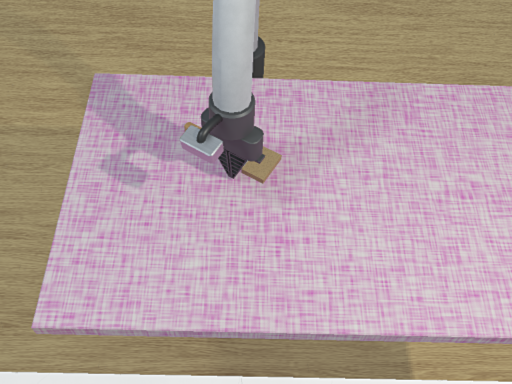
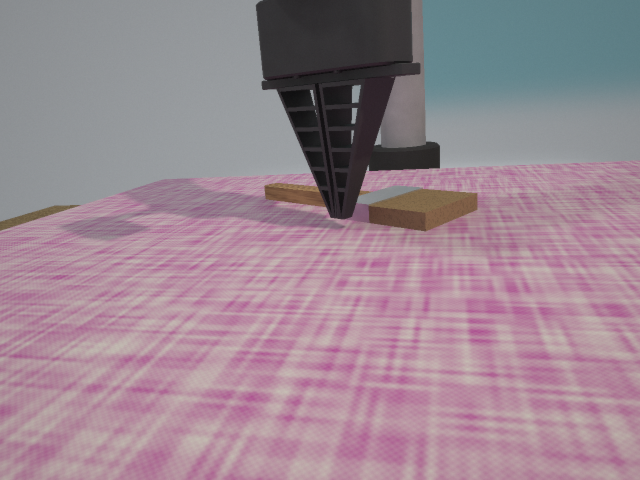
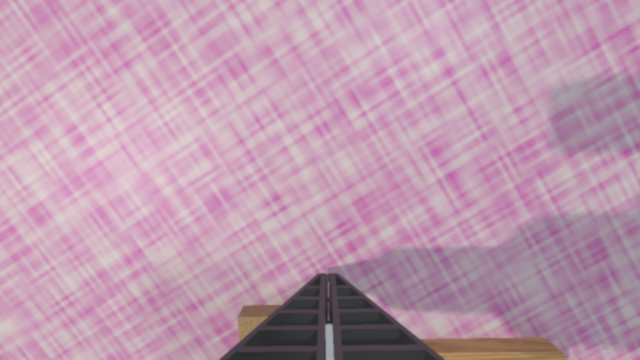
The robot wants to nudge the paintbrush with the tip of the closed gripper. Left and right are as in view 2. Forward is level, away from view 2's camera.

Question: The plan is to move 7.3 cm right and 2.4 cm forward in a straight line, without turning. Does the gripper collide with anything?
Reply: Yes
